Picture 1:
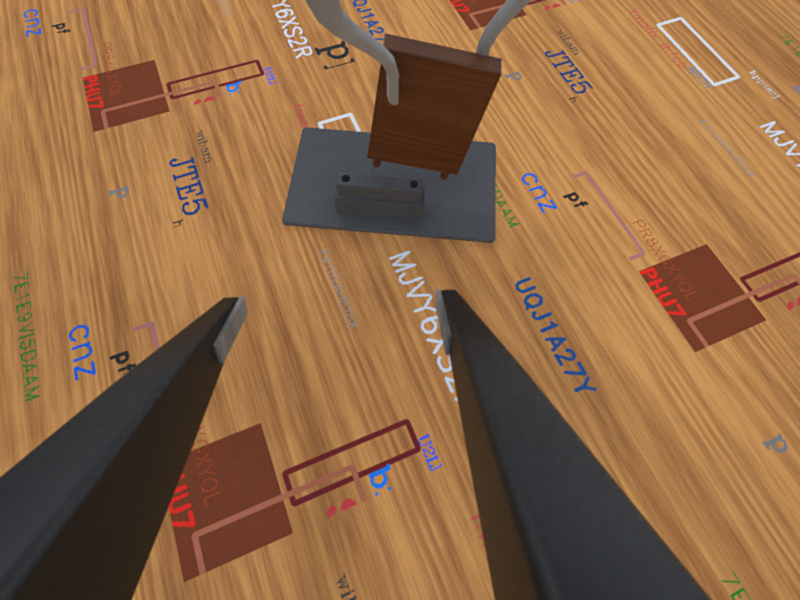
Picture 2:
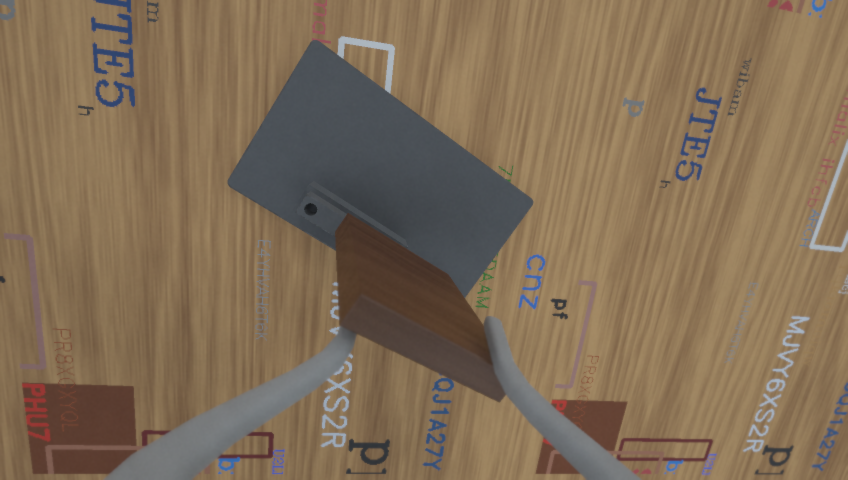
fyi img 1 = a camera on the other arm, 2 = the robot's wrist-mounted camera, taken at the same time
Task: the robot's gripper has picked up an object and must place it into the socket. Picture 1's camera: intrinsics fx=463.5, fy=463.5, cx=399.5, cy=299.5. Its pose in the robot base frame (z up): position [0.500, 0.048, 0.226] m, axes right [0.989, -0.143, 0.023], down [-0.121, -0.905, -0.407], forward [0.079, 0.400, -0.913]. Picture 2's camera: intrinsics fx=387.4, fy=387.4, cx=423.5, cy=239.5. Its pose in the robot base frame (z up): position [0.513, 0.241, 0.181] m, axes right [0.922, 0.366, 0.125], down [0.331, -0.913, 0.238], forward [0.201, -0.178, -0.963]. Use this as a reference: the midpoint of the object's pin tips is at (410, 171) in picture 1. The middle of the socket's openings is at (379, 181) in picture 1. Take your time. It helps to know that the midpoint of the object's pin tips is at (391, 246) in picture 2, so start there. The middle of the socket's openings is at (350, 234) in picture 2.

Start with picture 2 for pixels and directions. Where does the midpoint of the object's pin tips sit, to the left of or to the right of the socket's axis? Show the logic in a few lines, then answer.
Leading end at (391, 246), socket at (350, 234)
Gap along the axis ≈ 3.7 mm
Pushed straight in, it lands at (390, 243)
Its miss has a component of 39.8 px right
Scale that way ≈ 2.49 px/mm
Offset = 39.8 / 2.49 = 16.0 mm
Answer: right
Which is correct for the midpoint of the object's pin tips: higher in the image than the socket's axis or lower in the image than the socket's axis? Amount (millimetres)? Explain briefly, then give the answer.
Leading end at (391, 246), socket at (350, 234)
Gap along the axis ≈ 3.7 mm
Pushed straight in, it lands at (390, 243)
Its miss has a component of 10.6 px toward the bottom of the picture
Scale that way ≈ 2.4 px/mm
Offset = 10.6 / 2.4 = 4.4 mm
Answer: lower, 4.4 mm
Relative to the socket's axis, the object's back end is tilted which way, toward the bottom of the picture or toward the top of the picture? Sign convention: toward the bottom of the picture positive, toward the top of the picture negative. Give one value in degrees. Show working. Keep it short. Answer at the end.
Leading end at (391, 246)
50 mm back along its center line: (417, 306)
If it were straight, that would be at (399, 291)
The difference has a component of 16.3 px toward the bottom of the picture
At about 3.35 px/mm, that's 16.3 / 3.35 = 4.9 mm
Its back end leans asin(4.9 / 50) = 6° that way, so its leading end points toward the top of the picture
Answer: 6
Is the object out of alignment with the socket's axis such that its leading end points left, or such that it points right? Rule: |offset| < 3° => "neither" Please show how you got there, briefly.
Leading end at (391, 246)
50 mm back along its center line: (417, 306)
If it were straight, that would be at (399, 291)
The difference has a component of 18.1 px right
At about 3.58 px/mm, that's 18.1 / 3.58 = 5.1 mm
Its back end leans asin(5.1 / 50) = 6° that way, so its leading end points left
Answer: left
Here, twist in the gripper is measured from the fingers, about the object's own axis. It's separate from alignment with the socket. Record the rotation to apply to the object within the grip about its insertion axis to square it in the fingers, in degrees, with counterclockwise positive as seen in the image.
+24°
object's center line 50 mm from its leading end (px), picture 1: (430, 98)
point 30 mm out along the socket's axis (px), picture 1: (378, 140)
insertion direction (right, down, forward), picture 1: [-0.02, 0.41, 0.91]
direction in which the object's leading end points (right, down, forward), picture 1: [-0.16, 0.37, 0.92]
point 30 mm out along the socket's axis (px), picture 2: (345, 254)
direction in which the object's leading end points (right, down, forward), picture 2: [-0.22, -0.33, 0.92]
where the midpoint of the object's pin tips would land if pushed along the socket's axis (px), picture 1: (409, 175)
